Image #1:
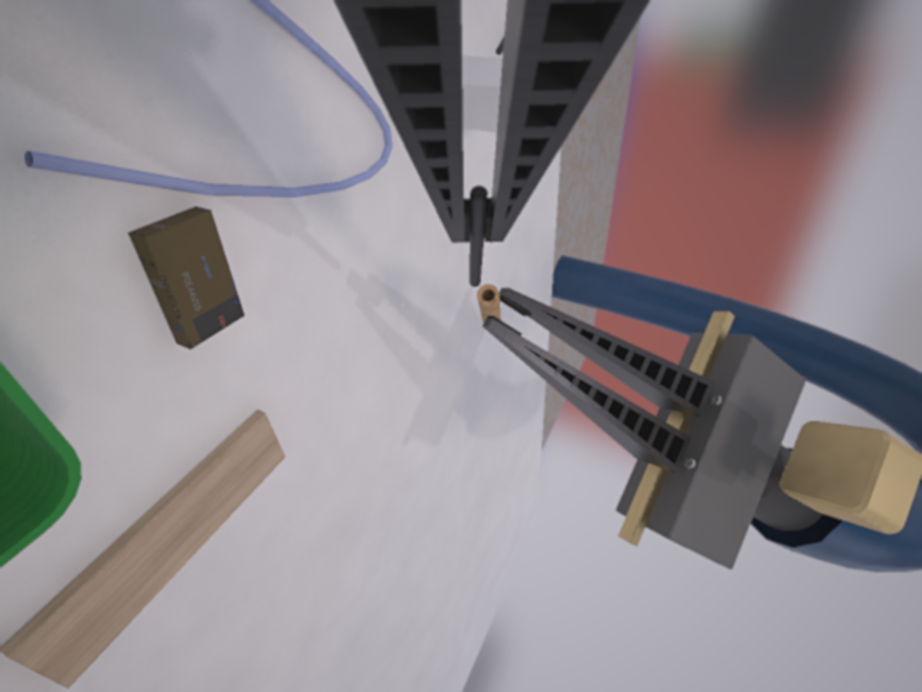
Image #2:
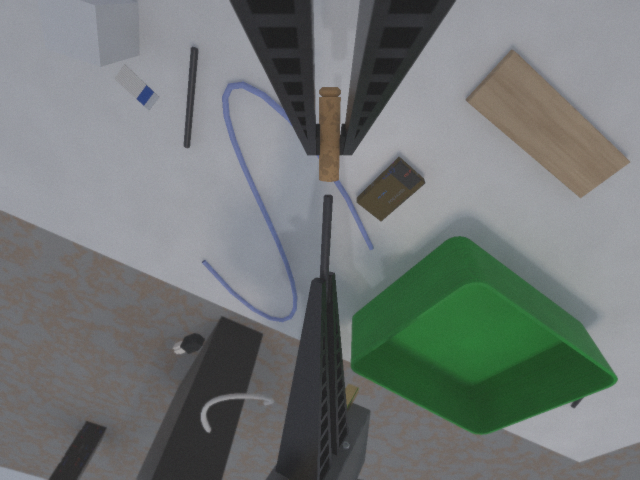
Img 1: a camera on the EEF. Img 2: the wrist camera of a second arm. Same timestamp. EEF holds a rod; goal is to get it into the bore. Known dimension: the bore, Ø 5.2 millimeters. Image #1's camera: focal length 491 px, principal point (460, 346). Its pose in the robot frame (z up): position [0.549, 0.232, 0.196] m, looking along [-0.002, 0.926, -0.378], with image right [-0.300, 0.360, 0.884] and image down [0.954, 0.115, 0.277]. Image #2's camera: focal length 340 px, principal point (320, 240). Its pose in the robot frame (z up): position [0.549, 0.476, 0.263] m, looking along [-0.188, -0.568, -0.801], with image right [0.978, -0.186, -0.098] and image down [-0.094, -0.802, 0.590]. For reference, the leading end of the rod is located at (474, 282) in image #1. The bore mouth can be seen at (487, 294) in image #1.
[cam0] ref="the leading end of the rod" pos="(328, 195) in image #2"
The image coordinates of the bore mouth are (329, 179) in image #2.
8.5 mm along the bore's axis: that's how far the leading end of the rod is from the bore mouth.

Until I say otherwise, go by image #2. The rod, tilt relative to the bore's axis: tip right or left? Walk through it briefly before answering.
Tip at (328, 195)
30 mm back along its center line: (325, 255)
If it were straight, that would be at (327, 253)
The difference has a component of 2.5 px left
At about 2.01 px/mm, that's 2.5 / 2.01 = 1.2 mm
Its back end leans asin(1.2 / 30) = 2° that way, so its tip points right
=> Right
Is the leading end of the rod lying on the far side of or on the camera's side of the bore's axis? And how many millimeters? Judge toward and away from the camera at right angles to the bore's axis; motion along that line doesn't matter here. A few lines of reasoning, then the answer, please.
Image #2: tip at (328, 195), bore at (329, 179)
Image #1: tip at (474, 282), bore at (487, 294)
Let g be the gap along the axis, d the offset away from image #2's camera, and s the offset to the right in image #2
s ≈ -0.2 mm
In image #2 it looks 7.1 mm out along the axis: 0.97 g - 0.23 d = 7.1
In image #1 it looks -4.1 mm across the axis (right is positive): -0.84 d - 0.54 s = -4.1
Solving: g = 8.5 mm, d = 5.0 mm
=> Far side, 5.0 mm
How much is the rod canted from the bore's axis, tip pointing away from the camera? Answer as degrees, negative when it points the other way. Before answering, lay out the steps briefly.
Tip at (328, 195)
30 mm back along its center line: (325, 255)
If it were straight, that would be at (327, 253)
The difference has a component of 2.0 px towards the camera
At about 0.88 px/mm, that's 2.0 / 0.88 = 2.3 mm
Its back end leans asin(2.3 / 30) = 4° that way, so its tip points away from the camera
=> +4
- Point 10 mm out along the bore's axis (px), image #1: (486, 286)
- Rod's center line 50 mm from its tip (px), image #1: (477, 221)
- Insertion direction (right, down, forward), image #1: [0.10, 0.20, 0.97]
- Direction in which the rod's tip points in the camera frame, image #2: [0.04, -0.94, -0.33]
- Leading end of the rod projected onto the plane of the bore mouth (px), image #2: (328, 176)
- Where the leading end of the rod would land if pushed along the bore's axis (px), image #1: (476, 289)
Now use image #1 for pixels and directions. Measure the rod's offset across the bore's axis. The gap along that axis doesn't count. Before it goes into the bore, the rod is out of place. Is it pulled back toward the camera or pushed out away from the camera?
Pushed out
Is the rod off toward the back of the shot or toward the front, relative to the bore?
Toward the back
